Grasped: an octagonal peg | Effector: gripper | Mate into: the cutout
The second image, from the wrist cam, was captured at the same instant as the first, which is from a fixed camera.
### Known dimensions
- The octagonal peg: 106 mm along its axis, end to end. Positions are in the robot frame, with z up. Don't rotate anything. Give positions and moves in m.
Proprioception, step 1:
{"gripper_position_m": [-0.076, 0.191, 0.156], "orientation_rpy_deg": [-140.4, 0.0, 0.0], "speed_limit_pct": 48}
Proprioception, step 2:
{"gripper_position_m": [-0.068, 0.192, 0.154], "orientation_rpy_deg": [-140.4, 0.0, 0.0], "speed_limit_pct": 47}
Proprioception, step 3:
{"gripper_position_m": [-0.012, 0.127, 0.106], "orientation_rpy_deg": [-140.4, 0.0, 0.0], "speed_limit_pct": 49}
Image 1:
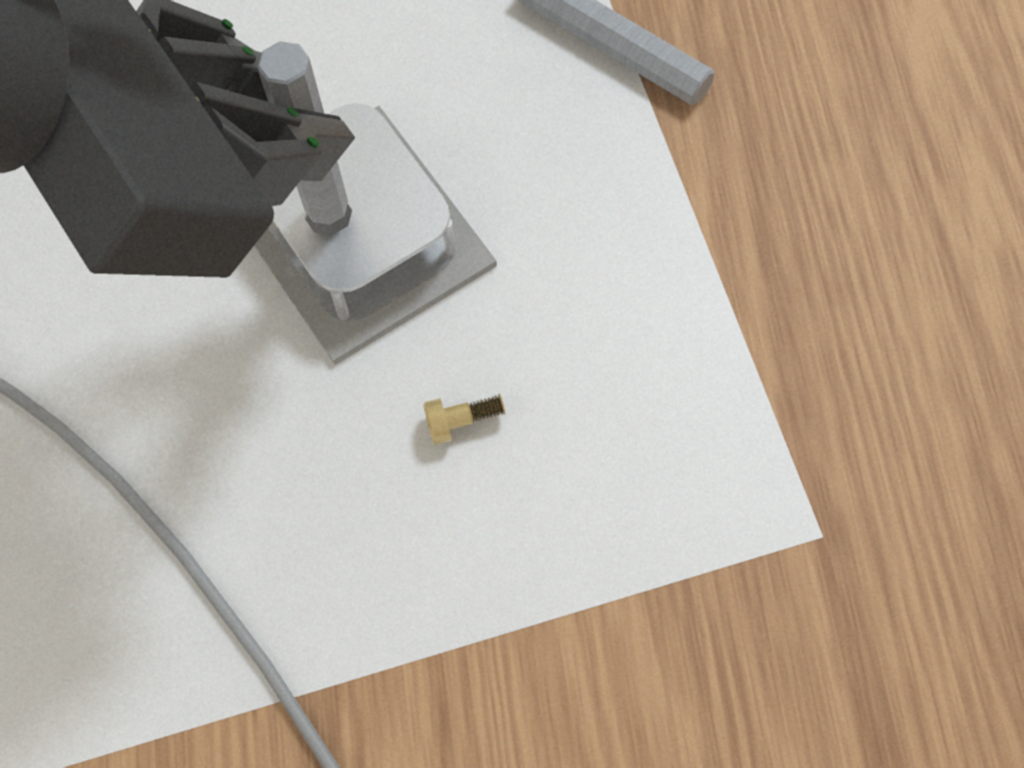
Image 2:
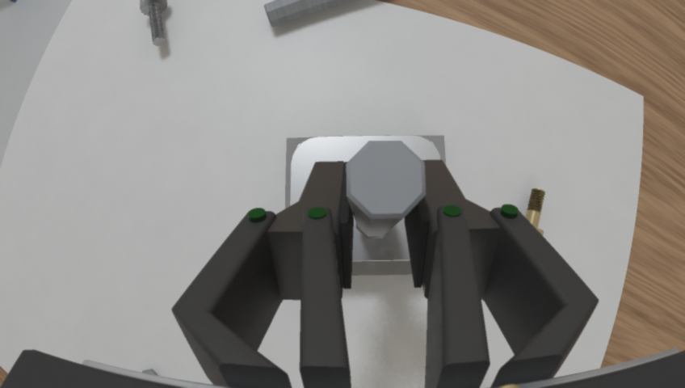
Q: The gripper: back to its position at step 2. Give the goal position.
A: [-0.068, 0.192, 0.154]
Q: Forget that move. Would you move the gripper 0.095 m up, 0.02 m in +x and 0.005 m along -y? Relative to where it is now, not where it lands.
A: [0.020, -0.005, 0.095]
